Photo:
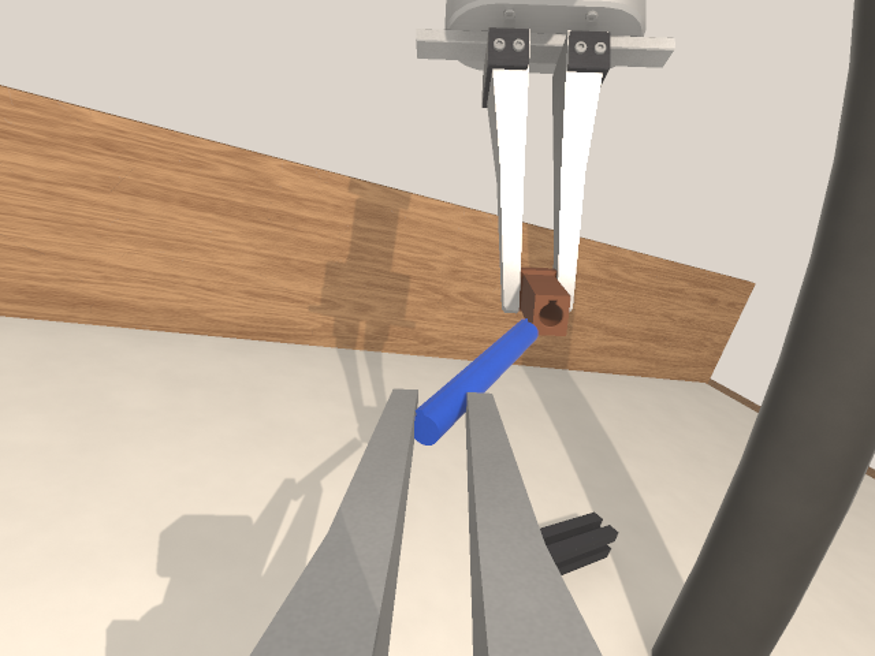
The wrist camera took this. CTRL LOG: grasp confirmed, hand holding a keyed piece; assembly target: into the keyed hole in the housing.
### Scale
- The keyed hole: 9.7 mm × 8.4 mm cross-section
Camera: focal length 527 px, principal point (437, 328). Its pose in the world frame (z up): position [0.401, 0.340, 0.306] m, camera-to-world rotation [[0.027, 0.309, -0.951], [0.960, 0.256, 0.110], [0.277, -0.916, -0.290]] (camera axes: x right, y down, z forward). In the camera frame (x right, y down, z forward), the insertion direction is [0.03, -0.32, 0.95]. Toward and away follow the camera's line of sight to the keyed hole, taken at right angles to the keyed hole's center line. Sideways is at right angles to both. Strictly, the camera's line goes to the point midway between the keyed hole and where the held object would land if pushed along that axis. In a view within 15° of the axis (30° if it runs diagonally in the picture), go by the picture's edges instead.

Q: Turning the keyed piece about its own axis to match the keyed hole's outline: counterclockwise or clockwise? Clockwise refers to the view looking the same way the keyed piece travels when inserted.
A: Clockwise

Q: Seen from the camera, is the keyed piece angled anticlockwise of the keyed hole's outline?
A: Yes

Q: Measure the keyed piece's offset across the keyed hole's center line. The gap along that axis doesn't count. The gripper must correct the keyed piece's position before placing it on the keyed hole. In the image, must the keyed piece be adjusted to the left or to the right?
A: To the right

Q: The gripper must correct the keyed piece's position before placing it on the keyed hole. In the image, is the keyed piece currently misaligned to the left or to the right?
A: To the left

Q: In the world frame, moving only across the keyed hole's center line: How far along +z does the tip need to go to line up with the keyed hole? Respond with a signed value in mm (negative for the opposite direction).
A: 7.8

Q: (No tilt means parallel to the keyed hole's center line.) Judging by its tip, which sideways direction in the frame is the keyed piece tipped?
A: Right

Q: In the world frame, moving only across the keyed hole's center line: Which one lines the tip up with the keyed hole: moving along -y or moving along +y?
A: +y

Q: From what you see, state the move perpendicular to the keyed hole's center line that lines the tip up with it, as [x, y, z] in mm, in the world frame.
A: [0.5, 6.4, 7.8]

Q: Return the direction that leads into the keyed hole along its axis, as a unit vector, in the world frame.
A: [-1.00, 0.05, 0.02]

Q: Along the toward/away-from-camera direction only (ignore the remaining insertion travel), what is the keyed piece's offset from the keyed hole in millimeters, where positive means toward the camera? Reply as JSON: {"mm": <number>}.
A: {"mm": -1.1}

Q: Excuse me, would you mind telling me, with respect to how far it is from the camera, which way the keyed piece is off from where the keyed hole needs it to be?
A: Too far from the camera

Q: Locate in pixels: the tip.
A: (527, 332)

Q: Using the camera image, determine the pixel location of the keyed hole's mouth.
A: (551, 315)

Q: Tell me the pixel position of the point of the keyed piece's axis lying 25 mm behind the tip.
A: (503, 355)

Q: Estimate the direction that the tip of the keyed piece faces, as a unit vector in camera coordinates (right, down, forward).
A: [0.45, -0.29, 0.84]

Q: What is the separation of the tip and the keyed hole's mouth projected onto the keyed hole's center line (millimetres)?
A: 2.2

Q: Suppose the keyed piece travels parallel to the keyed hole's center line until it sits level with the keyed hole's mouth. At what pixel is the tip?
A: (526, 330)

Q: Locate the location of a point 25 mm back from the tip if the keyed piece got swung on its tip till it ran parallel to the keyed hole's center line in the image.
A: (538, 358)
